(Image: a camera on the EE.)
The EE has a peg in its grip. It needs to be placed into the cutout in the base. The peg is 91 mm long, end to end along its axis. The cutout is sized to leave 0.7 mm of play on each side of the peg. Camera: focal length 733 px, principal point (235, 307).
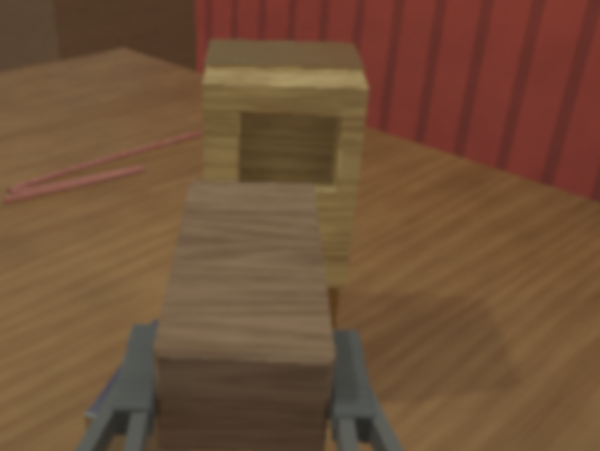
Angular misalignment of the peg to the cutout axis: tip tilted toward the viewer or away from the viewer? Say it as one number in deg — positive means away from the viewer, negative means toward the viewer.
0.0
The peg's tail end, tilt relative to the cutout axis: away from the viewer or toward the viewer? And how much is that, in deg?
0.0 degrees
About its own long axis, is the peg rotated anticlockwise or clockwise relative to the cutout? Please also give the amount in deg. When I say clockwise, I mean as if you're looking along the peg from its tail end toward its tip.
0.0 degrees
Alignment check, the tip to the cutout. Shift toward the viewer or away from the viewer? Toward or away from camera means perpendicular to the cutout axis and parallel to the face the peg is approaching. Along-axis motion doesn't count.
away
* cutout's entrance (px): (288, 152)
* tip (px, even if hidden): (250, 221)
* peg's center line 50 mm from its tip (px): (246, 306)
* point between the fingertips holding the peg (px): (244, 339)
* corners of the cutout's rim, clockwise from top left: (239, 114), (342, 117), (335, 189), (238, 186)
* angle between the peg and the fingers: 0.6 degrees
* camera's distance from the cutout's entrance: 29.9 cm
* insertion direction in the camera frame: [0.03, -0.55, 0.84]
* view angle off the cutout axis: 21.3 degrees
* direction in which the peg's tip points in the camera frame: [0.04, -0.55, 0.84]
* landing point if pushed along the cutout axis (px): (253, 148)
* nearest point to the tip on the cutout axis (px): (294, 227)
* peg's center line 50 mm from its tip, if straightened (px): (247, 306)
